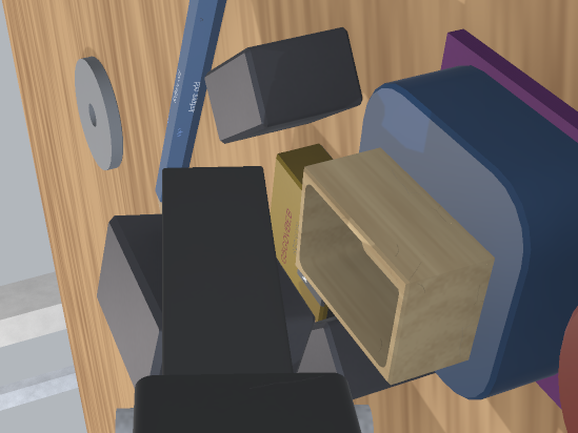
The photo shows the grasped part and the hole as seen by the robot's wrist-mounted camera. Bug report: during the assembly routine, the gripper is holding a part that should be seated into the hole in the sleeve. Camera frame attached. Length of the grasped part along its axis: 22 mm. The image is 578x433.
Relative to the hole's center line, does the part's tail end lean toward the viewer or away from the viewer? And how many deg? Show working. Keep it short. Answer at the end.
If it were straight, the part would be seen about 69° from end-on
It's seen about 64° from end-on
Its tail end leans 69 - 64 = 5° toward the viewer, so its leading end points away from the viewer
Answer: toward, 5 degrees
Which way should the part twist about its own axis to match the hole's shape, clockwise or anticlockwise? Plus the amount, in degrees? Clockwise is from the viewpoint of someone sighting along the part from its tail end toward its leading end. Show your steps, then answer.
Across its leading end, its midline runs from (258, 337) to (280, 263)
Matched to the hole, that would run from (258, 337) to (280, 263)
So it's rolled about 0°
Answer: 0 degrees
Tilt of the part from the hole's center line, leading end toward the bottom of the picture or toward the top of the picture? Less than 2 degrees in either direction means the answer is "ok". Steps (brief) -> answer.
Leading end at (269, 301)
20 mm back along its center line: (138, 310)
If it were straight, that would be at (140, 338)
The difference has a component of 27.3 px toward the top of the picture
At about 7.19 px/mm, that's 27.3 / 7.19 = 3.8 mm
Its tail end leans asin(3.8 / 20) = 11° that way, so its leading end points toward the bottom of the picture
Answer: down
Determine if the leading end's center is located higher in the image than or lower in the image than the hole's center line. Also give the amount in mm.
lower, 0.9 mm
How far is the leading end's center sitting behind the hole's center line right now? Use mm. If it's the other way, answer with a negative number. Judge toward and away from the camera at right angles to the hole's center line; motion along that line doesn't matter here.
-3.2
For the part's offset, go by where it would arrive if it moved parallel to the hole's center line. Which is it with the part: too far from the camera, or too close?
Too close to the camera, 3.2 mm.
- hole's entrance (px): (344, 273)
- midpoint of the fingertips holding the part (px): (211, 270)
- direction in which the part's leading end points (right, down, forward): [0.94, -0.07, 0.33]
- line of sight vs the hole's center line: 64 degrees
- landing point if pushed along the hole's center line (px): (355, 276)
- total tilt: 12 degrees
